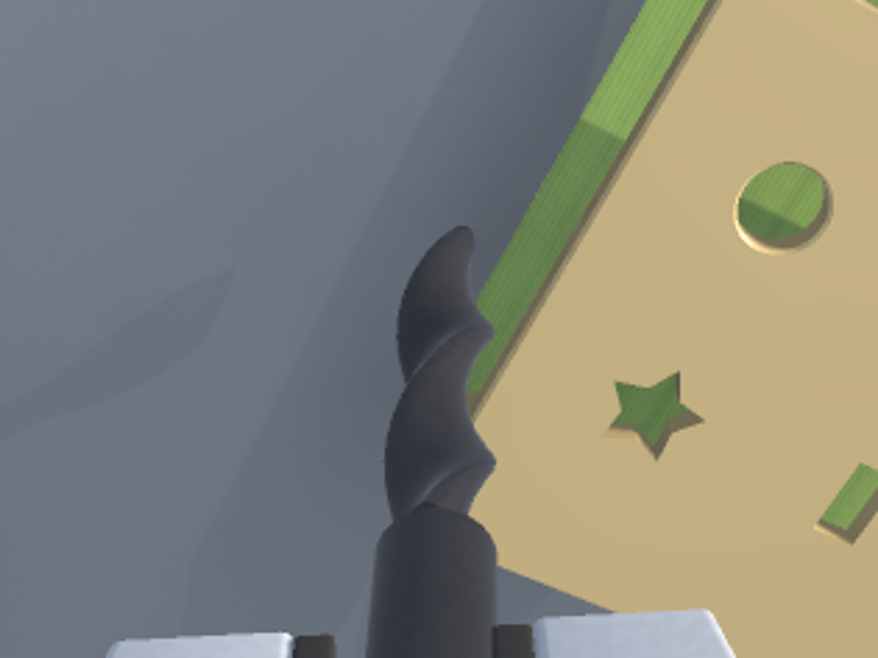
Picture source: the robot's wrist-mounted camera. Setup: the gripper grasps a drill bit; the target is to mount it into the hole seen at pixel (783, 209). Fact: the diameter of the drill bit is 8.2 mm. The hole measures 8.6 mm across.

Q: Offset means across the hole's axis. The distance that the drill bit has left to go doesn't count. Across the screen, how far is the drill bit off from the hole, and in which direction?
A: 30.4 mm to the left
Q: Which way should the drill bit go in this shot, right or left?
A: It should go right.
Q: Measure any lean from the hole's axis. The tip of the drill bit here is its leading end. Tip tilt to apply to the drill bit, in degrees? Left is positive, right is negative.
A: +2°
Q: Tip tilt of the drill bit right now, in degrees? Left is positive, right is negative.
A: -2°
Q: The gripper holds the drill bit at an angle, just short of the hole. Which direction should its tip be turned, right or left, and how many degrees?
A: Left, 2 degrees
